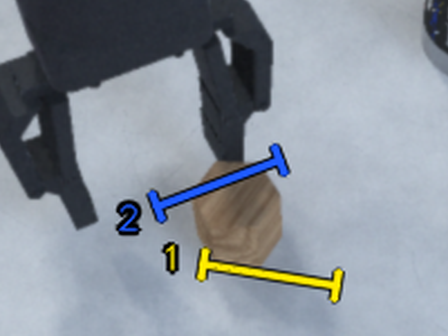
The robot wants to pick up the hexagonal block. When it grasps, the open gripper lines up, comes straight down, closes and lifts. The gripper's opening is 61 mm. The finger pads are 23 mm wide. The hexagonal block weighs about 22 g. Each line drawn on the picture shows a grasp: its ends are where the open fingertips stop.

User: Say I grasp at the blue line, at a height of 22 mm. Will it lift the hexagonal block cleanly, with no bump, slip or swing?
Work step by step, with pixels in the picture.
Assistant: Open fingertips: (157, 206) and (279, 160)
Way in: clear.
The fingers overlap it by 13 mm from their tips.
Width at the pads: 34 mm
Once gripped, the pads press on it head-on.
Weight: about 22 g
Center of mass: (237, 215), 13 mm horizontally from the middle of where it's gripped
The pads can hold that.
Answer: Yes
